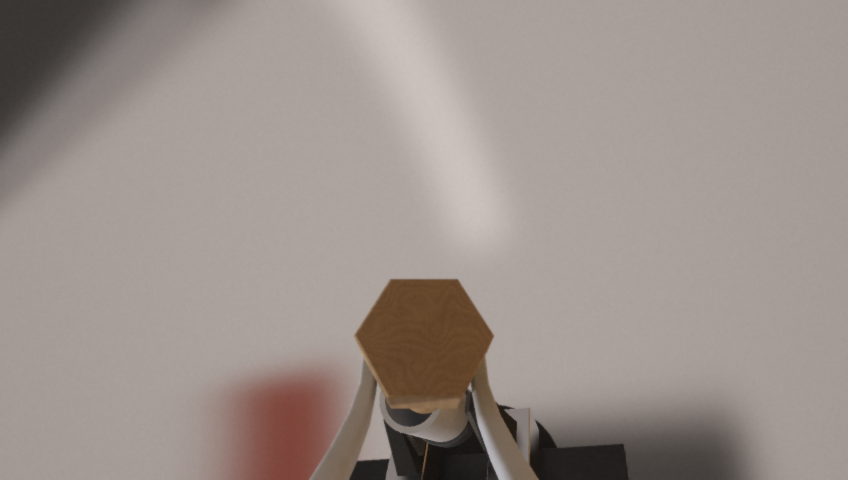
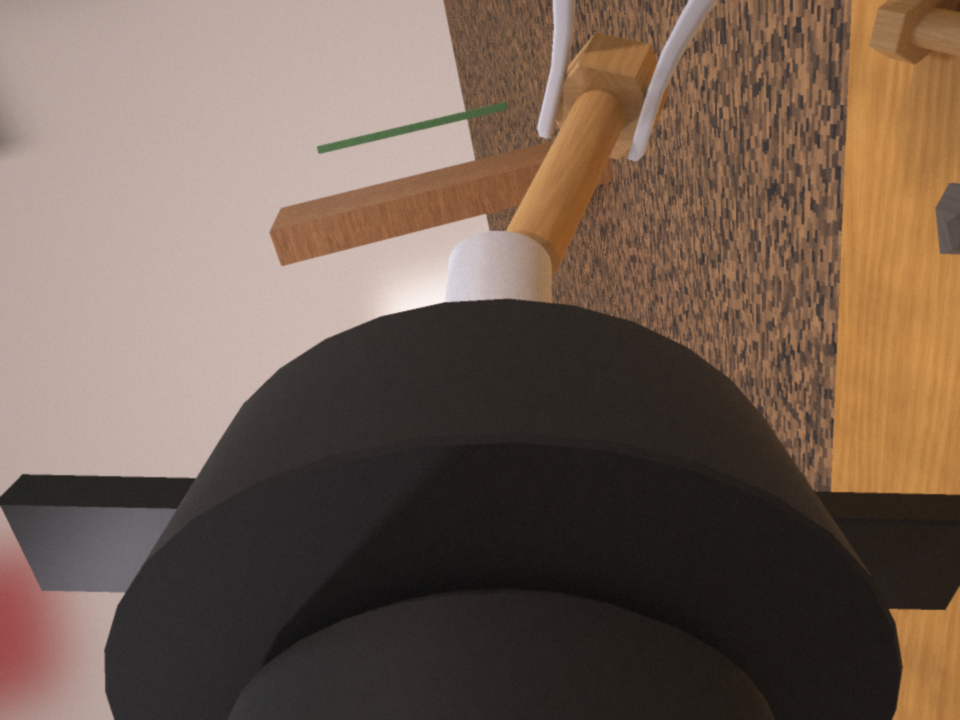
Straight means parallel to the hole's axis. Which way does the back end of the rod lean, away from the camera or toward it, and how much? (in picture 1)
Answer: Toward the camera, 18.1 degrees.

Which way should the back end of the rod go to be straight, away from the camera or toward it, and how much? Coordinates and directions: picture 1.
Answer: Away from the camera, 18.1 degrees.

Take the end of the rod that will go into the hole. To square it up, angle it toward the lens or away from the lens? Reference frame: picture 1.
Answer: Toward the lens

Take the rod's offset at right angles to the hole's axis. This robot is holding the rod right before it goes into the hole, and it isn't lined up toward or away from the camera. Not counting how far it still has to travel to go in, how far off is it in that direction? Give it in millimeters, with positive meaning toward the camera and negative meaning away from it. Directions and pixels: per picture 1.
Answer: +5.1 mm

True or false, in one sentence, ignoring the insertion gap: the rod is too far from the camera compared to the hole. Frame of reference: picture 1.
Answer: False, it is not too far from the camera.

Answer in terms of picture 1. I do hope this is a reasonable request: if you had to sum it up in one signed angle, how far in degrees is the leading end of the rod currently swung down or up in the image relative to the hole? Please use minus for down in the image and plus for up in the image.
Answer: -8.2°

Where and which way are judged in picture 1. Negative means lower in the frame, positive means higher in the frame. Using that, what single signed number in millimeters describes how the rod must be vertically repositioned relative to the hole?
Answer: -3.8 mm

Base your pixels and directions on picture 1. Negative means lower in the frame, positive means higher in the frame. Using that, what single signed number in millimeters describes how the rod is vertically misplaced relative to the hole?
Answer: +3.8 mm

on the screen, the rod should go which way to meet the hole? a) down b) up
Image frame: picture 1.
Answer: a
